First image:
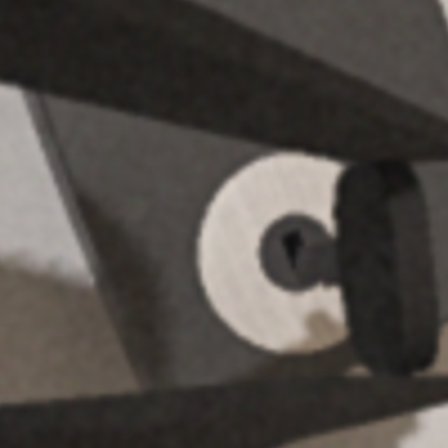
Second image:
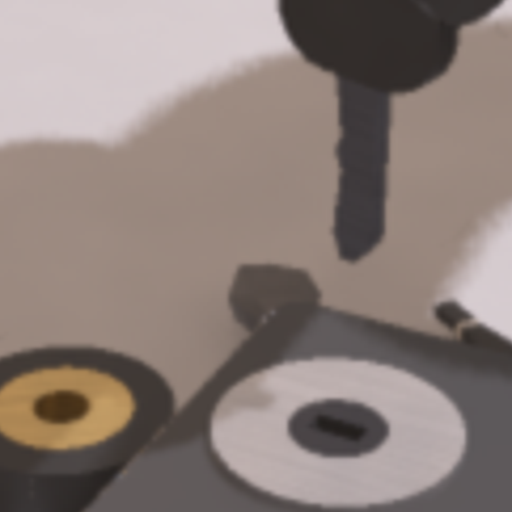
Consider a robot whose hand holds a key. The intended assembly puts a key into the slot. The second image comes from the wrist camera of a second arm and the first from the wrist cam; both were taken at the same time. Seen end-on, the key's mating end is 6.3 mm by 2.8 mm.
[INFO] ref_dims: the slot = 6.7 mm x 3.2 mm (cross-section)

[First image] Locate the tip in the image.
(306, 268)

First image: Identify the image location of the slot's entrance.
(296, 252)

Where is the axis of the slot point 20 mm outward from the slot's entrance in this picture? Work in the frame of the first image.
(329, 250)

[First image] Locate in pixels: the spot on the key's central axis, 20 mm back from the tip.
(346, 268)

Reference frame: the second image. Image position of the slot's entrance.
(338, 428)

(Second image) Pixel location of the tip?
(353, 256)

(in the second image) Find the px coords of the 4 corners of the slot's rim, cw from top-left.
(318, 414), (368, 428), (358, 442), (307, 427)

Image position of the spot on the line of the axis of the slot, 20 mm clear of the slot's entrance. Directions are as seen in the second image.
(344, 286)

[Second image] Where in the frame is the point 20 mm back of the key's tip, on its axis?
(361, 100)

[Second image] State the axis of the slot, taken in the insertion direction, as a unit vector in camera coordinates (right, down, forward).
[-0.02, 0.85, 0.52]

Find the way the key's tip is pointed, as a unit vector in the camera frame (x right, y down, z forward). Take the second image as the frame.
[-0.02, 0.85, 0.52]

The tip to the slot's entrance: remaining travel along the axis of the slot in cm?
2.2 cm

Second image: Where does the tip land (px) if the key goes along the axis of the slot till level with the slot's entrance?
(346, 408)

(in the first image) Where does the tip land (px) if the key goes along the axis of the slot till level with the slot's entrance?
(273, 269)

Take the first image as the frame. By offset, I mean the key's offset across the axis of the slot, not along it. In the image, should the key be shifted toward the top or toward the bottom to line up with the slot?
Toward the top

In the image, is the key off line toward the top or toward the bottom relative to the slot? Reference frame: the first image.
Toward the bottom

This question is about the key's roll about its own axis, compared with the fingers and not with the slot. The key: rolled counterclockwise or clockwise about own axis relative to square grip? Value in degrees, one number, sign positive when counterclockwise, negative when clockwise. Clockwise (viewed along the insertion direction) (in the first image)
8

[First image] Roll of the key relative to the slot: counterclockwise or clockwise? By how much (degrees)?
16° clockwise
